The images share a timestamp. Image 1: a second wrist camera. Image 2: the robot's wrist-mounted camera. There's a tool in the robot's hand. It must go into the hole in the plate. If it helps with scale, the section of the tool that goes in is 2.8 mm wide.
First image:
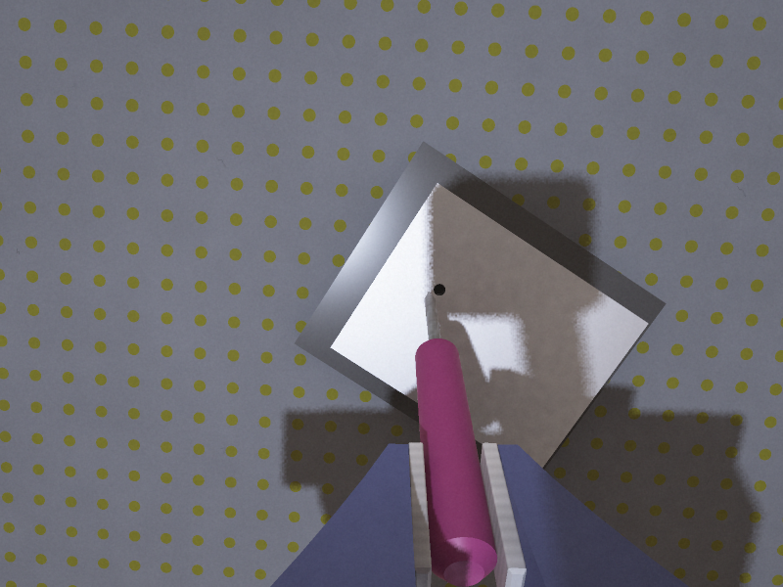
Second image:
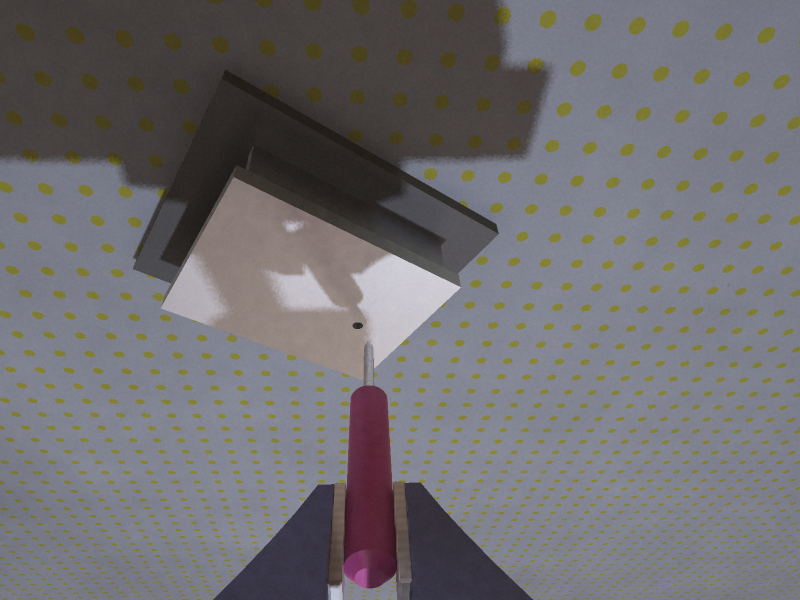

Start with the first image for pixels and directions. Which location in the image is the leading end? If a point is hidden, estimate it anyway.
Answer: (428, 292)
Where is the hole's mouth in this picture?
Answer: (439, 289)
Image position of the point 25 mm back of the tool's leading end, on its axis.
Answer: (435, 344)
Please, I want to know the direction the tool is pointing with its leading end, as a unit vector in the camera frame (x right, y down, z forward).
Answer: [0.01, -0.49, 0.87]
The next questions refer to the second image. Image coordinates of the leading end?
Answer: (368, 340)
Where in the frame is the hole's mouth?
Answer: (357, 325)
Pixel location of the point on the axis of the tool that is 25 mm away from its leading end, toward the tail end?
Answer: (368, 389)
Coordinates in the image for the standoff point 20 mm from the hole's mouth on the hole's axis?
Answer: (357, 379)
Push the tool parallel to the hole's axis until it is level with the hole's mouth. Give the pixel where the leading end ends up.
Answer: (368, 325)
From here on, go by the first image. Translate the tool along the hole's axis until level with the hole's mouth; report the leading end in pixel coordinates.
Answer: (427, 289)
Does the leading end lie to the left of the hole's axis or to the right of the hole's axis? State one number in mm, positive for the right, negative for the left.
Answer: -3.2
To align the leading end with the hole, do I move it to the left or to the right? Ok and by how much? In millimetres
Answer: 3.2 mm right
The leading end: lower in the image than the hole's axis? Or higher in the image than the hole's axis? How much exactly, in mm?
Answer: 0.0 mm
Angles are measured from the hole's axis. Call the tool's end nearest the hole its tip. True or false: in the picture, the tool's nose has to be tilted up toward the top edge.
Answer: False
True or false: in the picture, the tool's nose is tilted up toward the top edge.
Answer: True
